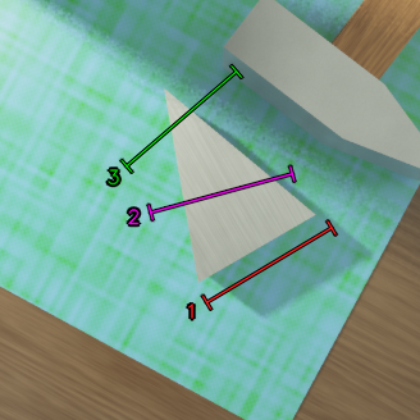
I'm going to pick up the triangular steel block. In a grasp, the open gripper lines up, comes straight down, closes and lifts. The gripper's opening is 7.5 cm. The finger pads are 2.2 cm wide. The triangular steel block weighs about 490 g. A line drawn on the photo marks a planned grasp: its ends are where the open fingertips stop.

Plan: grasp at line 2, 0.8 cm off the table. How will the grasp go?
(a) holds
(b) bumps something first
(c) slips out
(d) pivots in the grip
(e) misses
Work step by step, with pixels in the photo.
Open fingertips: (150, 212) and (292, 173)
Way in: clear.
The fingers overlap it by 1.4 cm from their tips.
Width at the pads: 5.0 cm
Once gripped, the pads press on it about 20° from head-on.
Weight: about 490 g
Center of mass: (225, 193), 0.3 cm horizontally from the middle of where it's gripped
The pads can hold that.
Answer: a
